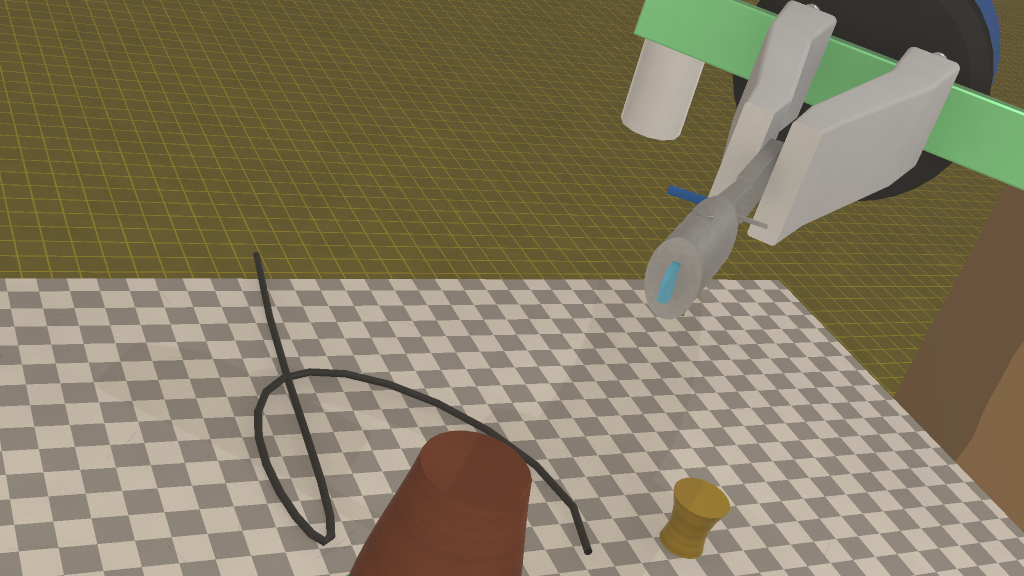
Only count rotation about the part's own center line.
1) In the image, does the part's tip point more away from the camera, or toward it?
Toward
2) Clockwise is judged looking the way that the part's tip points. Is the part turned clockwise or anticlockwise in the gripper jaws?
Clockwise
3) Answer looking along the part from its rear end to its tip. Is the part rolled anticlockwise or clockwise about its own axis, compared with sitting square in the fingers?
Clockwise
